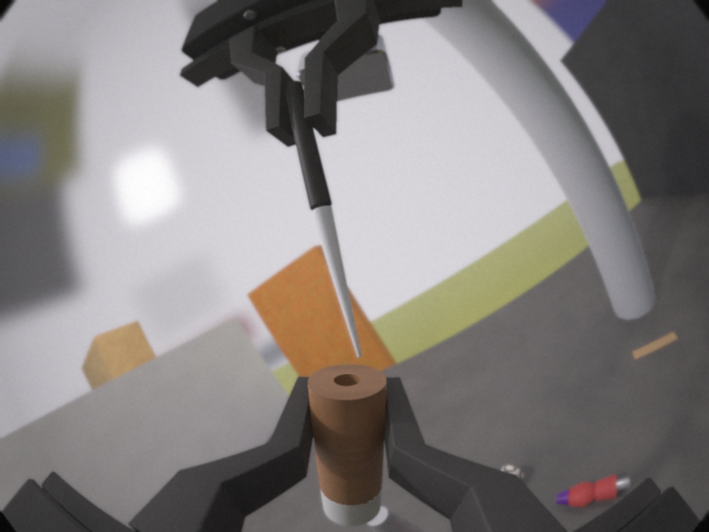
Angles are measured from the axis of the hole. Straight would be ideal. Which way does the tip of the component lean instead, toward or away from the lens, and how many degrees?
Toward the lens, 8°
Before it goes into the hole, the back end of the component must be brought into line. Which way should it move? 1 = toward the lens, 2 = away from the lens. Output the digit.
1
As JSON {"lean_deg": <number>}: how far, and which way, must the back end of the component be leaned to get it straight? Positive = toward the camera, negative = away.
{"lean_deg": 8}
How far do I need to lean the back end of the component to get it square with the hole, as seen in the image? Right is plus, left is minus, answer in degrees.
13°
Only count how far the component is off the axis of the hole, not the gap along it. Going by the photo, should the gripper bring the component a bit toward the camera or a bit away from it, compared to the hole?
A bit toward the camera, 2 mm.
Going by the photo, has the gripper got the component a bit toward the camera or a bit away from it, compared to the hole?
A bit away from the camera, 2 mm.
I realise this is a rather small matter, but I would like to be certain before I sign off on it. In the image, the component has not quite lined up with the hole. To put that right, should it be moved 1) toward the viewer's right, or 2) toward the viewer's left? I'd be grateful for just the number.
2
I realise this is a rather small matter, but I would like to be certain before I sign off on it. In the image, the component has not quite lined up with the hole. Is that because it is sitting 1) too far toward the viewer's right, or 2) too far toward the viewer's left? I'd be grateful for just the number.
1
